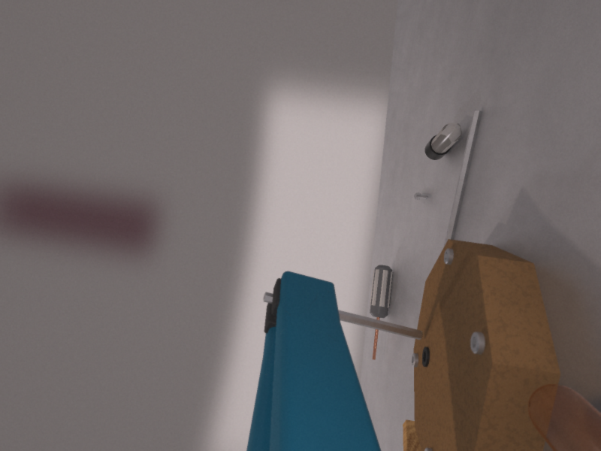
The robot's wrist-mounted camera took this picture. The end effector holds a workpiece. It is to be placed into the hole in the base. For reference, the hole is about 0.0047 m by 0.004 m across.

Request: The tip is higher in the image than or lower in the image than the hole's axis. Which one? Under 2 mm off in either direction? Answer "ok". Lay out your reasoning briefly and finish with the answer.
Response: Tip at [420, 335], hole at [424, 356]
Gap along the axis ≈ 0.6 mm
Pushed straight in, it lands at [422, 335]
Its miss has a component of 20.5 px up in the image
Scale that way ≈ 2.47 px/mm
Offset = 20.5 / 2.47 = 8.3 mm
Answer: higher

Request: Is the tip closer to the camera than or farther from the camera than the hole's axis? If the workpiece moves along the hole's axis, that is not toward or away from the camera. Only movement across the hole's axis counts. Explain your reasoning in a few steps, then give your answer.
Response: Tip at [420, 335], hole at [424, 356]
Gap along the axis ≈ 0.6 mm
Pushed straight in, it lands at [422, 335]
Its miss has a component of 3.8 px farther from the camera
Scale that way ≈ 0.62 px/mm
Offset = 3.8 / 0.62 = 6.1 mm
Answer: farther

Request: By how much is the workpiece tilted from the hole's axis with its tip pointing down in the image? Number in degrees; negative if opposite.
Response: 4

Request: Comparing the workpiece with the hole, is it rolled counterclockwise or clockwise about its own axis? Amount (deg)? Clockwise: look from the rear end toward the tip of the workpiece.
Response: Can't tell exactly from this view: probably between 8 degrees clockwise and 41 degrees counterclockwise. A closer look or another angle would help.

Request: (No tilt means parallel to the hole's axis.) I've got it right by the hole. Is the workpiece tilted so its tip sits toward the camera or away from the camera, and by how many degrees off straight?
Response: Tip away from the camera, 16°

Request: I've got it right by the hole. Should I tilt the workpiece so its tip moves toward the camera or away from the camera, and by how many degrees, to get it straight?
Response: Tip toward the camera, 16°

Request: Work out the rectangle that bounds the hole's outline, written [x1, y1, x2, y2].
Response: [423, 351, 426, 362]

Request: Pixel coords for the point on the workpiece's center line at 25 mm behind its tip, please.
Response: [367, 322]

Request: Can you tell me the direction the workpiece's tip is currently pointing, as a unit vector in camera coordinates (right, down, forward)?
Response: [0.95, 0.27, 0.16]
